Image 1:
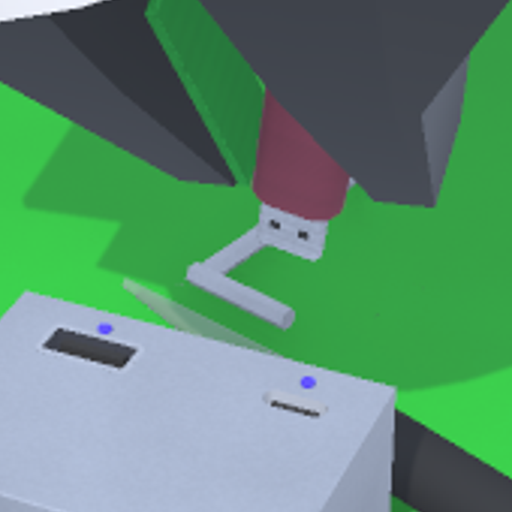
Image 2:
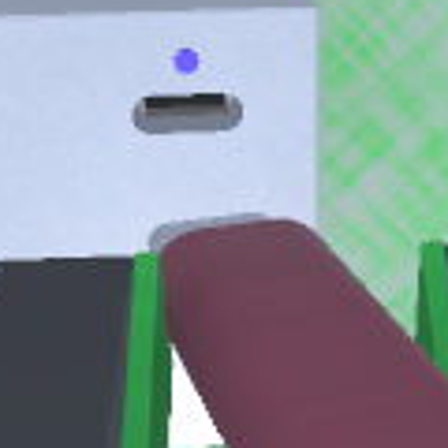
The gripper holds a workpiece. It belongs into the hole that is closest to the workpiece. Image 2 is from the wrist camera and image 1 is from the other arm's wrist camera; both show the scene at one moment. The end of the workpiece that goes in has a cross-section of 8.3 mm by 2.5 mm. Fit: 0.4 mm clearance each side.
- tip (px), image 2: [210, 234]

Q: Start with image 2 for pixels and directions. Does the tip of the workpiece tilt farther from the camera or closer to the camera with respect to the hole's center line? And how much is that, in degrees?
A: 2° closer
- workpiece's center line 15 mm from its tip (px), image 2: [272, 323]
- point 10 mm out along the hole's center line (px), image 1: [294, 341]
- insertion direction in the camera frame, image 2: [-0.16, -0.25, 0.95]
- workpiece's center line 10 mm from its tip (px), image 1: [301, 177]
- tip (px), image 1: [288, 246]
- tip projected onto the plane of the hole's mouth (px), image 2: [187, 131]
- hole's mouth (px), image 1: [294, 403]
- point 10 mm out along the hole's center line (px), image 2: [195, 147]

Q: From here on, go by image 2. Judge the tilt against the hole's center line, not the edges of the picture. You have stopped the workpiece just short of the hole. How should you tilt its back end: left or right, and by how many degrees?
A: Left, 9°
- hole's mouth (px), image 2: [187, 113]
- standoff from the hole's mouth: 2.5 cm

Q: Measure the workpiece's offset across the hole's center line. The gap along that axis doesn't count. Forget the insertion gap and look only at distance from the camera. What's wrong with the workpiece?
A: Too far from the camera.

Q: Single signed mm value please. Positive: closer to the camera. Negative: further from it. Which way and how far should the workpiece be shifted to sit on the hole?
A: 1
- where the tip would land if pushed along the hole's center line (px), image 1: [289, 410]
